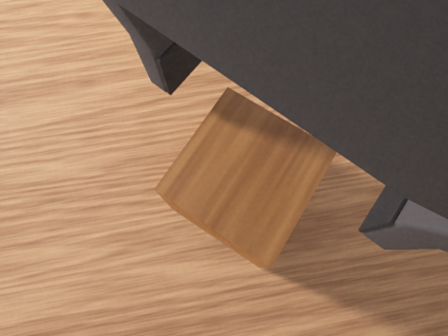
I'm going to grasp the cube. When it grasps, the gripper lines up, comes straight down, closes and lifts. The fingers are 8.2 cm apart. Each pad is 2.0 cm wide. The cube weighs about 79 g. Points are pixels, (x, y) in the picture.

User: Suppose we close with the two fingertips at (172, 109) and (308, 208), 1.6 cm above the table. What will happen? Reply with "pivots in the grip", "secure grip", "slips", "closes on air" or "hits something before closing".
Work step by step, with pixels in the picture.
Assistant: Way in: clear.
The fingers overlap it by 3.5 cm from their tips.
Width at the pads: 5.2 cm
Once gripped, the pads press on it about 5° from head-on.
Weight: about 79 g
Center of mass: (244, 183), 1.0 cm horizontally from the middle of where it's gripped
The pads can hold that.
Answer: secure grip
